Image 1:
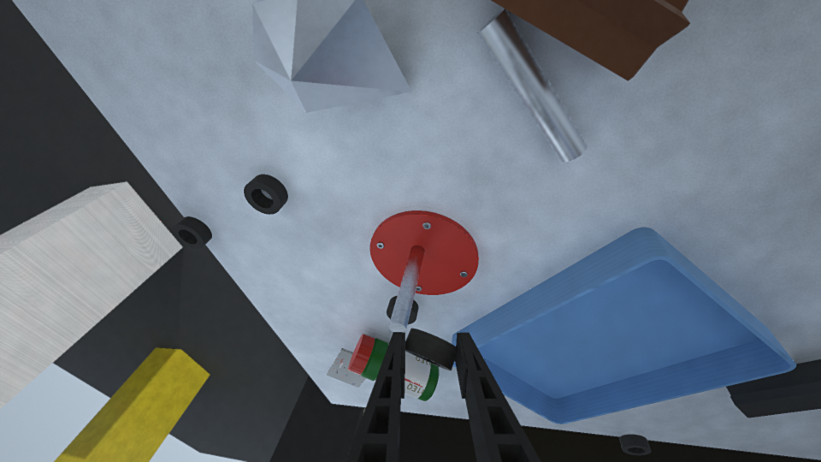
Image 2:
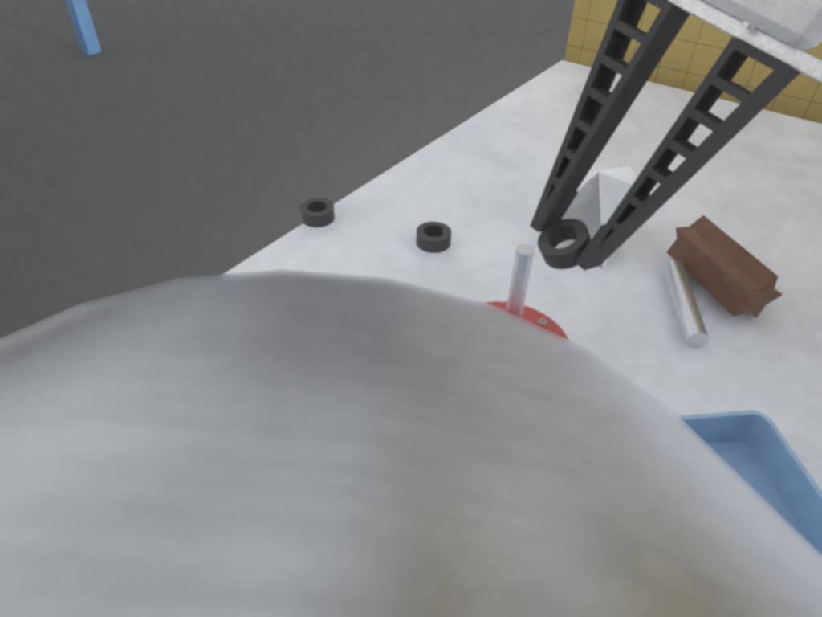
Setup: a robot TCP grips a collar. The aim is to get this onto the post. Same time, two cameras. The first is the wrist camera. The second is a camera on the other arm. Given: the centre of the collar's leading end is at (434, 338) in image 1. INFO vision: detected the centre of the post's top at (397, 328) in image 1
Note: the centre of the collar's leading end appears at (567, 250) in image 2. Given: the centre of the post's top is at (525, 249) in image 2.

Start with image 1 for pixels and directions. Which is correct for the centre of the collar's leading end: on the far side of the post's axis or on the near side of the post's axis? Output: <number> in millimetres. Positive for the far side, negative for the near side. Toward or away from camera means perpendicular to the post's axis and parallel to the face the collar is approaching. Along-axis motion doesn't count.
-9.8
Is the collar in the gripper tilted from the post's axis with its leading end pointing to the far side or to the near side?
near side
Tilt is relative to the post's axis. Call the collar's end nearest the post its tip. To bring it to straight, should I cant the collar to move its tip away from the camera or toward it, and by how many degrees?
Tip away from the camera, 26°
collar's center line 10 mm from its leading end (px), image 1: (426, 358)
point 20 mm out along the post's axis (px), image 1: (388, 362)
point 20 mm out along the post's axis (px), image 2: (530, 217)
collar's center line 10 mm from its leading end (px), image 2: (562, 237)
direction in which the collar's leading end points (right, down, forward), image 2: [0.44, 0.61, 0.66]
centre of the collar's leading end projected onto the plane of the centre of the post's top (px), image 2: (565, 262)
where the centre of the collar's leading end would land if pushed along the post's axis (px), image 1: (436, 326)
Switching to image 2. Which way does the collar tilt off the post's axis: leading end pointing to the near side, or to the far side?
far side
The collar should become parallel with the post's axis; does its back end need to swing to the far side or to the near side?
far side
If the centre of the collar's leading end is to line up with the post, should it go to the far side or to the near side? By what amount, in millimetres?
5.0 mm to the far side
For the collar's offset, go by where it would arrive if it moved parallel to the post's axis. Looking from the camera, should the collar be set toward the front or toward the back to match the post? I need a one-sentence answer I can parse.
It should be set toward the back.
